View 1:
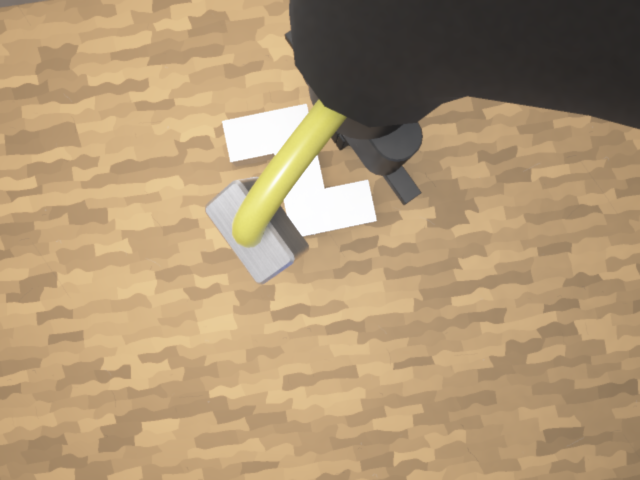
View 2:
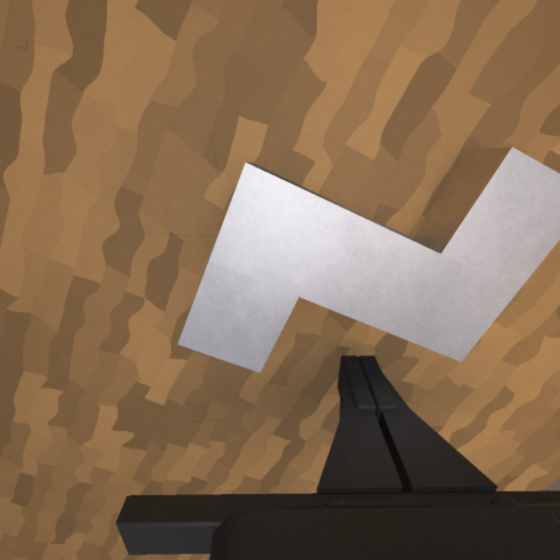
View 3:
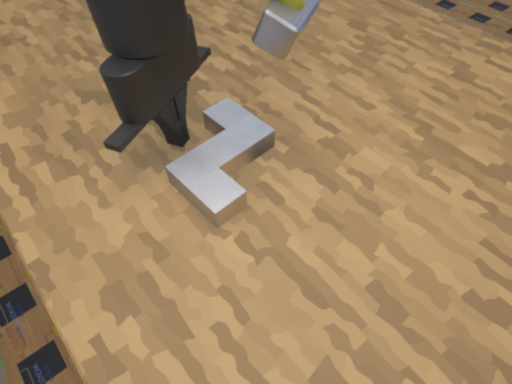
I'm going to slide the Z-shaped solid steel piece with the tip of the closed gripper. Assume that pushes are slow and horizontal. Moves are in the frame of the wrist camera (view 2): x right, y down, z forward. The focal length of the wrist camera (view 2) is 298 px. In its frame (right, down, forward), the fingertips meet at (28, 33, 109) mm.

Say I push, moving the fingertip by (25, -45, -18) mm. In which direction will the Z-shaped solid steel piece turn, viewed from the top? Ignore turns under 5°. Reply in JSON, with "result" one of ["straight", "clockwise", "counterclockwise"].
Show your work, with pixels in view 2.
The push goes from (355, 371) to (449, 243).
In view 2, it goes mostly up.
The center of mass is at (359, 265). Projected to the push's height, it's at (362, 268).
The push's line passes right of the center of mass.
Pushing up, right of the center of mass, turns it counterclockwise.
Answer: {"result": "counterclockwise"}
